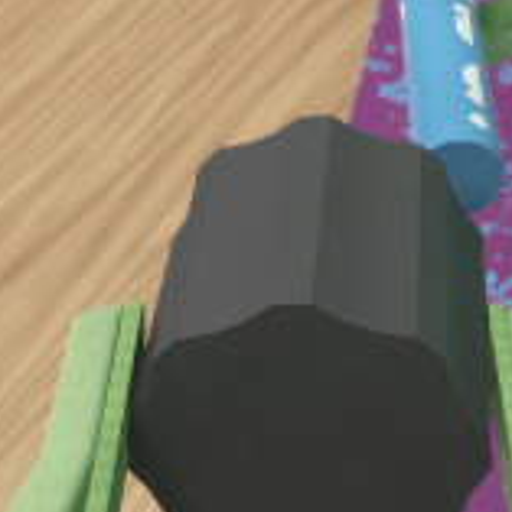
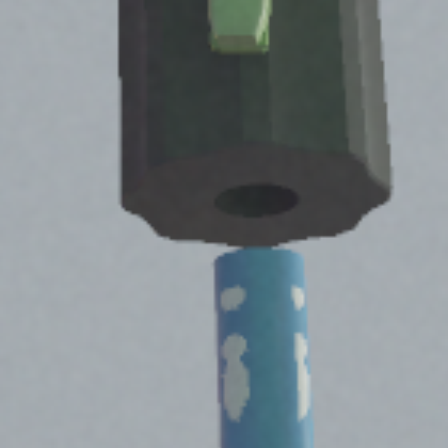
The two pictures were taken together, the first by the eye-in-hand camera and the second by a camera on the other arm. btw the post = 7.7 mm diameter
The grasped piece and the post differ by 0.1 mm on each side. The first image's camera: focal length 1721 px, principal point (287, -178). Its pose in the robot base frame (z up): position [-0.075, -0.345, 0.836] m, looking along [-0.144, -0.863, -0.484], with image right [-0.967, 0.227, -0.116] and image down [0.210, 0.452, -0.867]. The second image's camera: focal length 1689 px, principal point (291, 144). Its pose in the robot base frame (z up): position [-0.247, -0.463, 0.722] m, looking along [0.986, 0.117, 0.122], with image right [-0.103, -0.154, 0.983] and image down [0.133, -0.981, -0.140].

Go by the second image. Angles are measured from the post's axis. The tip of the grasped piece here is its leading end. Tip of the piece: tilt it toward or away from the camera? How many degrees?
Away, 3.7°
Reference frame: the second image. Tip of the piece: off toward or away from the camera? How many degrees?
Toward, 3.7°
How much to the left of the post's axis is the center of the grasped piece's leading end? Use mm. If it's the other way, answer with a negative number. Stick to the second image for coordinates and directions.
0
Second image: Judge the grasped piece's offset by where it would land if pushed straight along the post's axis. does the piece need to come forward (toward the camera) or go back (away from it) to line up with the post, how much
forward, 11 mm
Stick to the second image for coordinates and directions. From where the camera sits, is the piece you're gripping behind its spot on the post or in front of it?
Behind
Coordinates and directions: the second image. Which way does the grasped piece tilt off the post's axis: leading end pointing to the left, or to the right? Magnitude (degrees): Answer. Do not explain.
Left, 0.3 degrees
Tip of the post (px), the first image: (459, 178)
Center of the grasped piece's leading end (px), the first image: (327, 247)
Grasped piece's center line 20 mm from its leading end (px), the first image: (309, 416)
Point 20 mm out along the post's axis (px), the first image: (479, 328)
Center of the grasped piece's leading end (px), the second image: (256, 201)
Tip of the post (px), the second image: (258, 261)
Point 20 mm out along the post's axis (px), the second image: (248, 45)
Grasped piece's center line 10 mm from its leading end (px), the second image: (252, 104)
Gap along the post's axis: 9 mm
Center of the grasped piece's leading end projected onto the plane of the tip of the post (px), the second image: (261, 297)
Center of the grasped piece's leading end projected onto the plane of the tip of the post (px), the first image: (327, 182)
